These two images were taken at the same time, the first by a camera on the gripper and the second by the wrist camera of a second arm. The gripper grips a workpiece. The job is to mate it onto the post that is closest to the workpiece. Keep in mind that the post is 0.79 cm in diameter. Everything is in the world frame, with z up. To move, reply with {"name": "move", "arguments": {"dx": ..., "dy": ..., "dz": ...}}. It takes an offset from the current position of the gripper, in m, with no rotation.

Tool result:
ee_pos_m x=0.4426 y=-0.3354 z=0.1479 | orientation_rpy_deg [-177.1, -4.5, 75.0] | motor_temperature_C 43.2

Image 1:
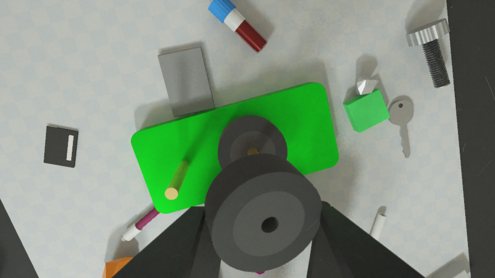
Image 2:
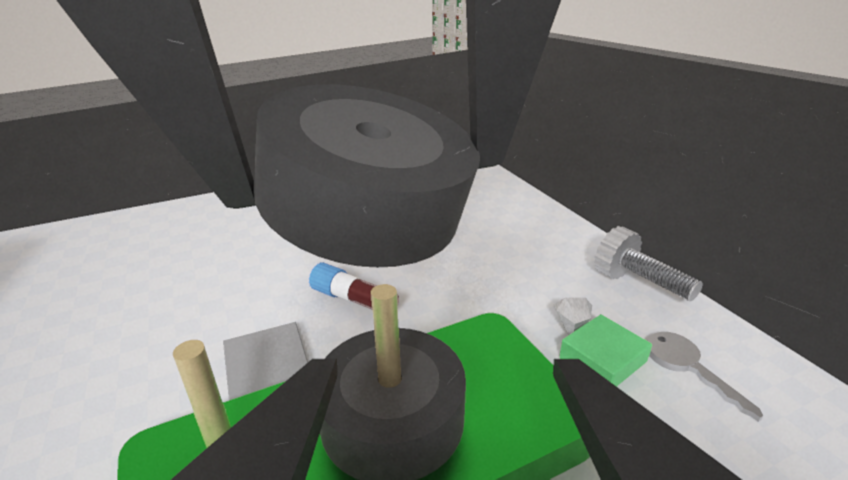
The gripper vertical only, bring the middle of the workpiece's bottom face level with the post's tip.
{"name": "move", "arguments": {"dx": 0.0000, "dy": 0.0000, "dz": -0.0336}}

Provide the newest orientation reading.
[-177.1, -4.5, 75.0]

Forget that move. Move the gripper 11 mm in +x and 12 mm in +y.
{"name": "move", "arguments": {"dx": 0.0110, "dy": 0.0120, "dz": 0.0000}}
